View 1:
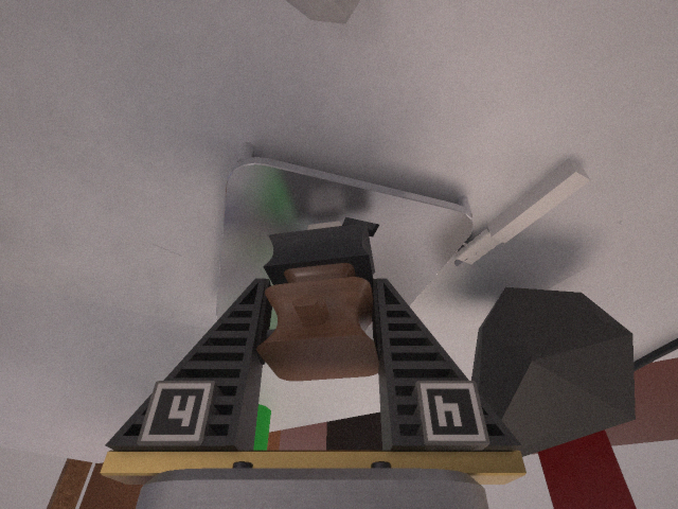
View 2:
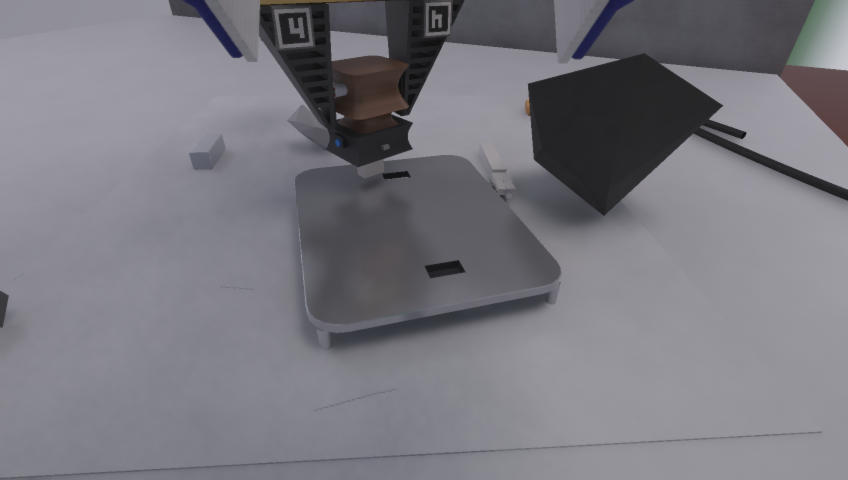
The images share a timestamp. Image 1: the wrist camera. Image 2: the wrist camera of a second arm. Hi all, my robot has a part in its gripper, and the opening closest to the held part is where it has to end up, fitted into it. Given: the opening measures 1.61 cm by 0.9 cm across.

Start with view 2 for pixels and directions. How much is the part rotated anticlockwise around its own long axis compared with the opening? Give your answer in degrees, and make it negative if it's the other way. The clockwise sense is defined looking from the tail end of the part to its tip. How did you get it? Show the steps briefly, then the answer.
Across its tip, its midline runs from (361,176) to (379,170)
Matched to the opening, that would run from (359,174) to (382,172)
So it's rolled about 27° anticlockwise
Final answer: 27
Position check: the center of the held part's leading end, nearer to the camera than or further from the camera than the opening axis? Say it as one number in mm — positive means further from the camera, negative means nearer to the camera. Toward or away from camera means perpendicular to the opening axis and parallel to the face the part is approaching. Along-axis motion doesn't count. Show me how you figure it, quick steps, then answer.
View 2: tip at (370,173), opening at (396,175)
View 1: tip at (325,228), opening at (359,227)
Let g be the gap along the axis, d the offset away from view 2's camera, and s the offset to the right in view 2
s ≈ -15.2 mm
In view 2 it looks 1.5 mm out along the axis: 0.9 g + 0.44 d + 0.01 s = 1.5
In view 1 it looks -0.2 mm out along the axis: 0.73 g - 0.58 d + 0.35 s = -0.2
Solving: g = 3.8 mm, d = -4.0 mm
Final answer: -4.0
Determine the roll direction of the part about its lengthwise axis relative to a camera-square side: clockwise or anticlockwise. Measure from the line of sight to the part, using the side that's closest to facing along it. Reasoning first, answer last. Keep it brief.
Across its tip, its midline runs from (361,176) to (379,170)
Square to the camera, that would run from (359,173) to (382,172)
So it's rolled about 36° anticlockwise
Final answer: anticlockwise
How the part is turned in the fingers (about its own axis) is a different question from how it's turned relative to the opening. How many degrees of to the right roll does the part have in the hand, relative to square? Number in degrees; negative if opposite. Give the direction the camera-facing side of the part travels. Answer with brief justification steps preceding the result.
Across its tip, its midline runs from (361,176) to (379,170)
Square in the fingers, that would run from (360,175) to (381,170)
So it's rolled about 10° to the right
Final answer: 10
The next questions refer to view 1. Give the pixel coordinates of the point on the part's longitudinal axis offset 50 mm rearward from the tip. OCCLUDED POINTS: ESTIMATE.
(322,330)
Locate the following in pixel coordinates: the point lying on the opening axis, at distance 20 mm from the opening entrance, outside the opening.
(360,262)
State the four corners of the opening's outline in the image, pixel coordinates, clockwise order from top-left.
(345,216), (380,224), (372,237), (339,230)
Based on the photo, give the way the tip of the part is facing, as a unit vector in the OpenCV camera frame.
[0.00, -0.77, 0.63]
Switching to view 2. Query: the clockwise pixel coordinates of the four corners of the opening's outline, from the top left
(381,173), (407,170), (411,177), (384,180)
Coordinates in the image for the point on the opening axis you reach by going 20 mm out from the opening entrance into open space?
(395,144)
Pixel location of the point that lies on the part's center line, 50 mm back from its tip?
(366,86)
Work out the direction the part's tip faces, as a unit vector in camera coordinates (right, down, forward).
[-0.02, 0.83, 0.55]
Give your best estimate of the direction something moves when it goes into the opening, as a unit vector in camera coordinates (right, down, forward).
[-0.02, 0.83, 0.56]
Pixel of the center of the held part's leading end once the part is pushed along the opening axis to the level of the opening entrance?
(371,179)
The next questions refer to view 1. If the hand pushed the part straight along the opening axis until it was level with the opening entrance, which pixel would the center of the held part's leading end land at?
(325,221)
